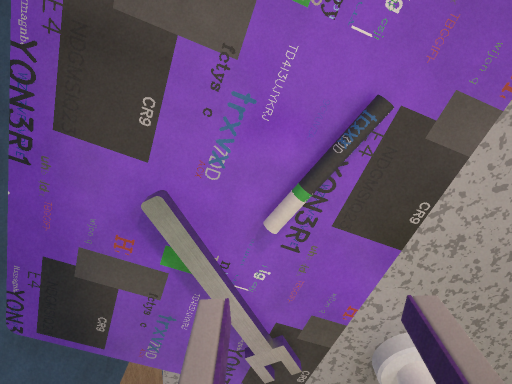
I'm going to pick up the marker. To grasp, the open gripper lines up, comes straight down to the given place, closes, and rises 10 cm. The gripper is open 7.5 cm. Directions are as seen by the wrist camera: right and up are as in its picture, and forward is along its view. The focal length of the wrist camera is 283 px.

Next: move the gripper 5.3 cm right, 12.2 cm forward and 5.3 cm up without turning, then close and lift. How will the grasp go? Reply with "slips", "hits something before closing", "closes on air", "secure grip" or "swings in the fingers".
hits something before closing
